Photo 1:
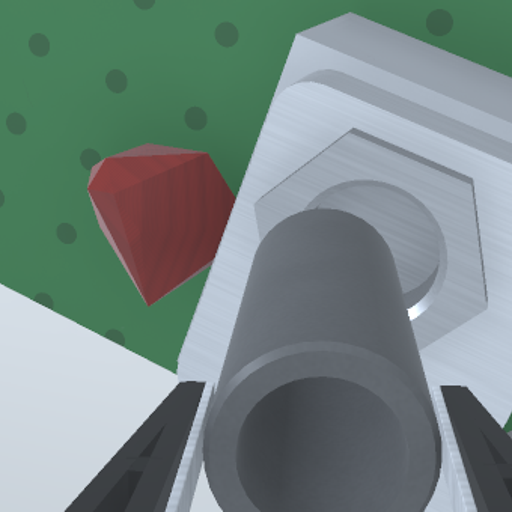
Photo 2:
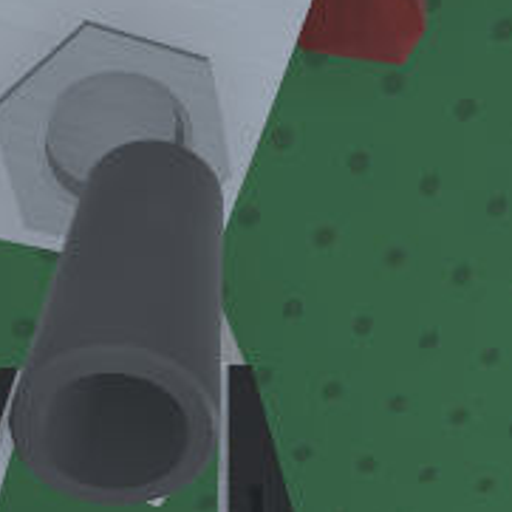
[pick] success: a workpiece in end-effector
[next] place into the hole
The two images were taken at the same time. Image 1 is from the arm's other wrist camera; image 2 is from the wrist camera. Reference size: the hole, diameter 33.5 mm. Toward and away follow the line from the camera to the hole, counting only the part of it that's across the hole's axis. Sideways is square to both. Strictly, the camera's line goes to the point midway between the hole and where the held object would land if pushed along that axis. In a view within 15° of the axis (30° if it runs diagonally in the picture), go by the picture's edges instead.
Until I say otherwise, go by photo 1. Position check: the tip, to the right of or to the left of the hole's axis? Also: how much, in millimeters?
6.2 mm left

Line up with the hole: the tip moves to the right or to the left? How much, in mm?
6.2 mm right

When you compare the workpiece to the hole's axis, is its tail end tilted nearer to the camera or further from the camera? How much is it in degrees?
9° nearer

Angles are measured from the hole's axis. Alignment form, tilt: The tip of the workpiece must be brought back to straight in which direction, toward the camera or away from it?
The tip must be brought back 9° toward the camera.

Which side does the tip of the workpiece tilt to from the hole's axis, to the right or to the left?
left

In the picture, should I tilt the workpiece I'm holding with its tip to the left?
No

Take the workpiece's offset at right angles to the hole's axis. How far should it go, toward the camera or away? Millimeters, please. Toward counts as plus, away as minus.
-1.6 mm

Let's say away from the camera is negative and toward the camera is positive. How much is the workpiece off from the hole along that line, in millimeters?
+1.6 mm
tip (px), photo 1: [323, 279]
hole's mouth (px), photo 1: [367, 255]
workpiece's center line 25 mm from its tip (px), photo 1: [323, 324]
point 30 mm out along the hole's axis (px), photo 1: [343, 307]
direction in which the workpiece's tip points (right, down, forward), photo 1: [0.03, -0.17, 0.98]
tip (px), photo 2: [152, 204]
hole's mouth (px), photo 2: [117, 146]
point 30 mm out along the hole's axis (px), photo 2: [130, 196]
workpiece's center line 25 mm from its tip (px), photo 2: [142, 266]
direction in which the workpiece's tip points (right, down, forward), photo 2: [-0.03, -0.44, 0.90]
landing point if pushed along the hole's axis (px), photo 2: [138, 160]
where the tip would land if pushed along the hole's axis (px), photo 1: [347, 237]

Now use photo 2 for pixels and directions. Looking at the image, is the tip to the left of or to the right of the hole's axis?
right

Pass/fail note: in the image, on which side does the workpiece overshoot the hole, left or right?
Right

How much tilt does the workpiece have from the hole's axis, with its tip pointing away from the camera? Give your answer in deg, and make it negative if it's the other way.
-1

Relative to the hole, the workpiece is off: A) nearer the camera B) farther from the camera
B

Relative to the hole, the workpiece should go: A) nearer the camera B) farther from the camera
A
